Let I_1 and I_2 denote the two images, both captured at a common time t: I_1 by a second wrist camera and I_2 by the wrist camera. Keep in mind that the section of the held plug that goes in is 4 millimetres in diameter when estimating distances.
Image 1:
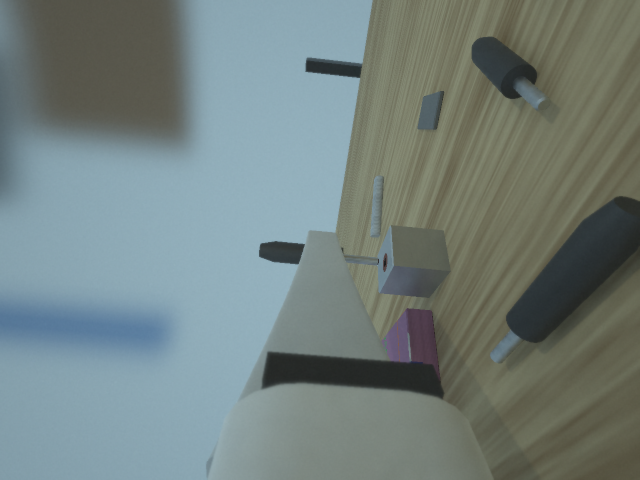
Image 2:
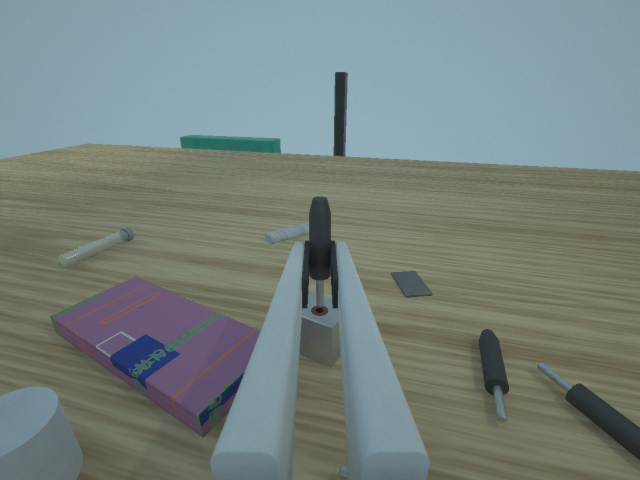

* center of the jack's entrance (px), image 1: (385, 262)
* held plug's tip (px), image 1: (378, 261)
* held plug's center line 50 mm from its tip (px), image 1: (276, 251)
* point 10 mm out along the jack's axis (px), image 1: (365, 260)
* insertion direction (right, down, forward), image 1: [0.99, 0.10, 0.03]
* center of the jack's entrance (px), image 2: (319, 310)
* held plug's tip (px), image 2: (319, 305)
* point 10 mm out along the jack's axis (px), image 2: (319, 294)
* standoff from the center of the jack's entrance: 3.4 mm
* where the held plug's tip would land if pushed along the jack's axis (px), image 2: (319, 310)
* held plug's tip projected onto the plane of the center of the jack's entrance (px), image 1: (385, 262)

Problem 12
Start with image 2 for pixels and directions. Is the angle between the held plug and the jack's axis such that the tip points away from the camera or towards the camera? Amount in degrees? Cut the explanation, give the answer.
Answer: 0°

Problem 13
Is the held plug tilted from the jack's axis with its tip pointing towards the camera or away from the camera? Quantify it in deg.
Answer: 0°
